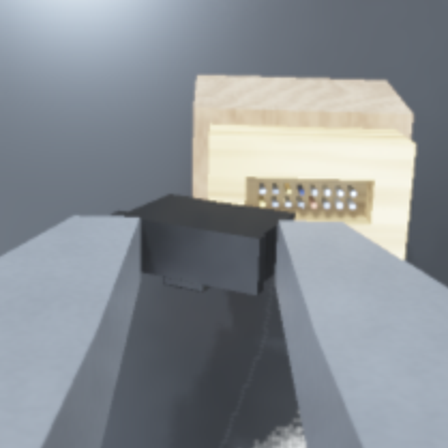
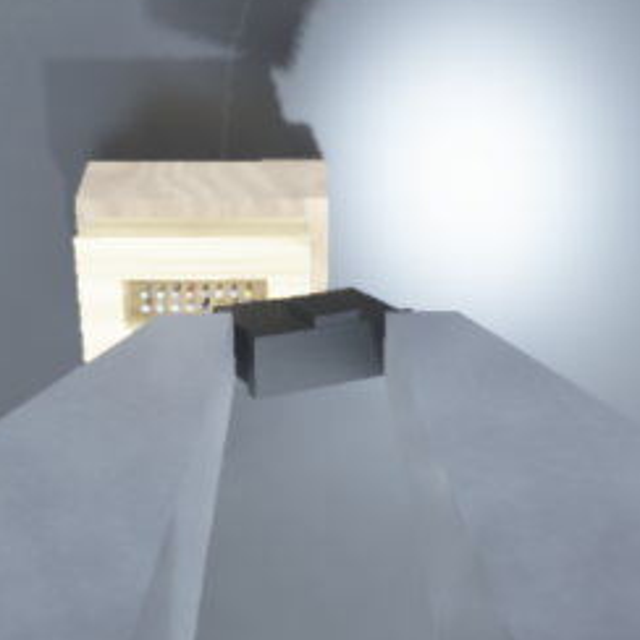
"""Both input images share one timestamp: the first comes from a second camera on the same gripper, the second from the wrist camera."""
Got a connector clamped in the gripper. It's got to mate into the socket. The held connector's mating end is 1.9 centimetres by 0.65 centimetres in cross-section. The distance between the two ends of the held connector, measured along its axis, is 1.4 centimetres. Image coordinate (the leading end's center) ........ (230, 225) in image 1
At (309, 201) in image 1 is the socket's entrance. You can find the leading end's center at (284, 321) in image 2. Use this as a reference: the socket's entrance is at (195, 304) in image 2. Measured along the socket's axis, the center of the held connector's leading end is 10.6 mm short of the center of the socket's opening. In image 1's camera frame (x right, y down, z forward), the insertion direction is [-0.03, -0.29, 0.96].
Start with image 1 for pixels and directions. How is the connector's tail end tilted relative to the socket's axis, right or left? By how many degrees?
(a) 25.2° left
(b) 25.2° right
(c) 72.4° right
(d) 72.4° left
a
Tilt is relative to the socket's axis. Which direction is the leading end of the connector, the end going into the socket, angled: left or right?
right
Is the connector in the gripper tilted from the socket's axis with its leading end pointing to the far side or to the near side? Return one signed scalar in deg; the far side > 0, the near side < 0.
+8.2
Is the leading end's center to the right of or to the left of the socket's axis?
Left
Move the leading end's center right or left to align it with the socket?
Right
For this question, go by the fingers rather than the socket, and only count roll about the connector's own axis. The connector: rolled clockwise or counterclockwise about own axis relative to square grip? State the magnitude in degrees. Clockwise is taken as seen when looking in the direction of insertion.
0.0°
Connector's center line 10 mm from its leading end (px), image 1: (197, 244)
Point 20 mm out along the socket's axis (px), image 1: (327, 241)
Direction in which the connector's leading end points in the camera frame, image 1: [0.41, -0.25, 0.88]
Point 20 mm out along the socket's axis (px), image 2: (177, 353)
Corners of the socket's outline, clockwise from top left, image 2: (120, 279), (268, 278), (269, 329), (124, 330)
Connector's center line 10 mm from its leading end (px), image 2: (322, 344)
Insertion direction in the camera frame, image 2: [-0.01, -0.34, 0.94]
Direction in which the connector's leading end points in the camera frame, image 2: [-0.45, -0.30, 0.84]
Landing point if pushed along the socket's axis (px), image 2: (285, 297)
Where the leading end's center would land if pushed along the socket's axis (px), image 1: (229, 205)
